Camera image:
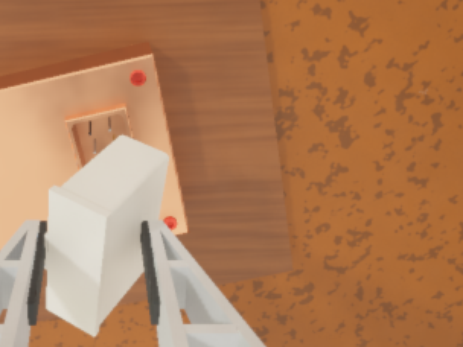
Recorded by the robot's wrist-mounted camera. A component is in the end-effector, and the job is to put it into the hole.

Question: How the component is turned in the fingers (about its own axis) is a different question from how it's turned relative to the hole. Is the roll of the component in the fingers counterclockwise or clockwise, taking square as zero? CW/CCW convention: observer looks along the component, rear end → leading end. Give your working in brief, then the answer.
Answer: Across its leading end, its midline runs from [113, 191] to [160, 213]
Square in the fingers, that would run from [113, 193] to [160, 211]
So it's rolled about 4° clockwise
Answer: clockwise
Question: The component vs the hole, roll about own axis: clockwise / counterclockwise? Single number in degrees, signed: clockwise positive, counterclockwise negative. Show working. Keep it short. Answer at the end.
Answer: Across its leading end, its midline runs from [113, 191] to [160, 213]
Matched to the hole, that would run from [114, 199] to [159, 205]
So it's rolled about 21° clockwise
Answer: 21
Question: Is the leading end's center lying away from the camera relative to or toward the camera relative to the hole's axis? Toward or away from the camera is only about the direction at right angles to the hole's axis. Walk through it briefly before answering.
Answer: Leading end at [136, 202], hole at [111, 179]
Gap along the axis ≈ 19.6 mm
Pushed straight in, it lands at [132, 171]
Its miss has a component of 6.4 px toward the camera
Scale that way ≈ 3.01 px/mm
Offset = 6.4 / 3.01 = 2.1 mm
Answer: toward
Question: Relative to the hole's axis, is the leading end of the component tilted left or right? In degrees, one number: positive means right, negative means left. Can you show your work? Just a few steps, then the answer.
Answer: Leading end at [136, 202]
20 mm back along its center line: [95, 244]
If it were straight, that would be at [141, 242]
The difference has a component of 46.5 px left
At about 4.13 px/mm, that's 46.5 / 4.13 = 11.3 mm
Its rear end leans asin(11.3 / 20) = 34° that way, so its leading end points right
Answer: 34
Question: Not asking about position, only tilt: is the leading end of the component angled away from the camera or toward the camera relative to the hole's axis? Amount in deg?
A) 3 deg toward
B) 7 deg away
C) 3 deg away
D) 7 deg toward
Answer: D
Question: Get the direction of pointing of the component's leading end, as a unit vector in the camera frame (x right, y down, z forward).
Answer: [0.53, -0.48, 0.69]
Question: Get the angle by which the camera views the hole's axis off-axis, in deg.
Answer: 26 deg
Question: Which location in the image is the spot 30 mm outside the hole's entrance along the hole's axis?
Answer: [114, 231]
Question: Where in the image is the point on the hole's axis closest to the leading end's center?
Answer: [113, 211]
